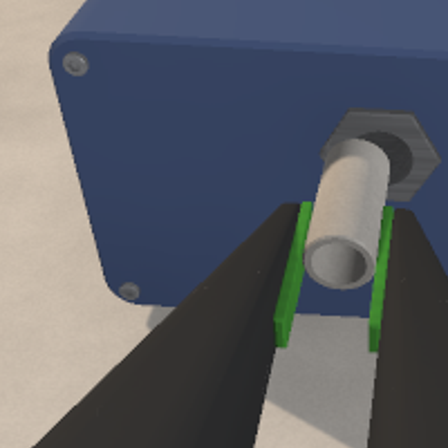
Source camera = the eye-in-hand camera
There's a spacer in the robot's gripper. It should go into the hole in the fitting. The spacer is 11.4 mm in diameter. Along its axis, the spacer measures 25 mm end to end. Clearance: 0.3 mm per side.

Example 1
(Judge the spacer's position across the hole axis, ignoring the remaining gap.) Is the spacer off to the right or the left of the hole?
It's off to the left.

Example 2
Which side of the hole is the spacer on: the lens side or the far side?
the lens side

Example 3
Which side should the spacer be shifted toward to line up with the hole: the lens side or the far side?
the far side
